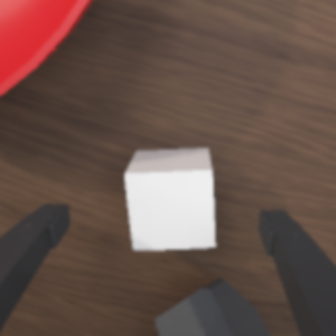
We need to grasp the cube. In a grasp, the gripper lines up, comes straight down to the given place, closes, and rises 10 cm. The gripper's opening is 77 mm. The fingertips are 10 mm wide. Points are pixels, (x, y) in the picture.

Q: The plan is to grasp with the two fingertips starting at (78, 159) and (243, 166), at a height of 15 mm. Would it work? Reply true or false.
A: true
